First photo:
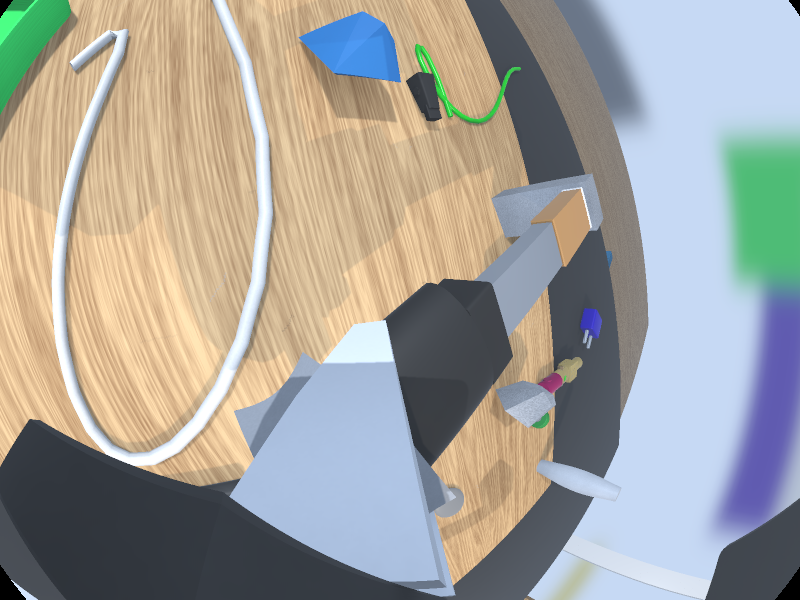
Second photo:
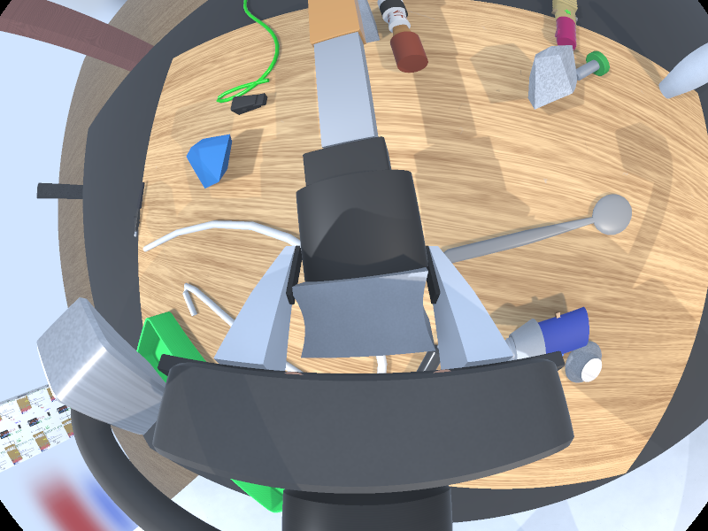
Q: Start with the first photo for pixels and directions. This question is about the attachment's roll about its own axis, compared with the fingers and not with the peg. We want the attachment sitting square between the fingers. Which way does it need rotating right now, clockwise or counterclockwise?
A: It needs rotating clockwise, by 12°.
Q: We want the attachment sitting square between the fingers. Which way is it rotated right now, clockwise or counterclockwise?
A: Right now it's rotated counterclockwise, by 12°.
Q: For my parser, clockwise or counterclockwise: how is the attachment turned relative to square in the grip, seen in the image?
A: counterclockwise
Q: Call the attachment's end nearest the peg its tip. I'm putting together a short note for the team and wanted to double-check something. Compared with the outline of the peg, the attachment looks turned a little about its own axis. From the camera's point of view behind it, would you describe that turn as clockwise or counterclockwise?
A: Clockwise
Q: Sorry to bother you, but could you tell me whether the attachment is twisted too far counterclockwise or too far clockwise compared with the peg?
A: Clockwise
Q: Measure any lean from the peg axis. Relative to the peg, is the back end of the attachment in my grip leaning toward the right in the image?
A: Yes
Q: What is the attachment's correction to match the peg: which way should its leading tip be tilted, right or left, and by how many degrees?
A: Right, 3 degrees
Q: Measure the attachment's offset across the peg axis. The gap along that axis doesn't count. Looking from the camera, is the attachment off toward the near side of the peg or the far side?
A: Near side
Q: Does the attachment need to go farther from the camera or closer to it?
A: Farther from the camera, by 2 mm.
